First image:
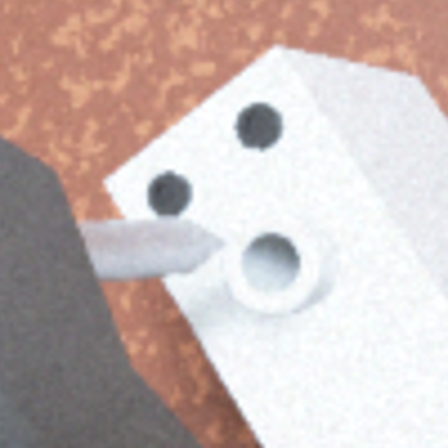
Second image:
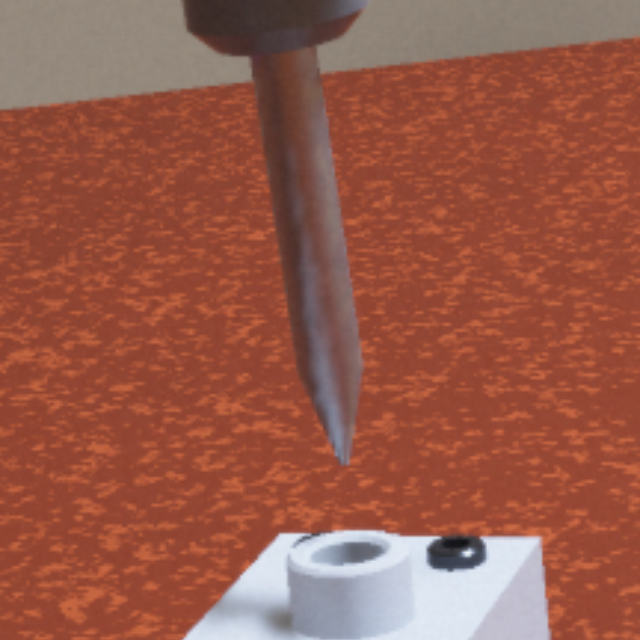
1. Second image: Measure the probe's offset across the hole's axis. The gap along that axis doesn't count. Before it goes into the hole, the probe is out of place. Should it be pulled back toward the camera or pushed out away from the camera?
Pulled back
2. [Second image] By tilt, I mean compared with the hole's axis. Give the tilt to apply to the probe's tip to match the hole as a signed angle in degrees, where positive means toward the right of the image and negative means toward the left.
-2°
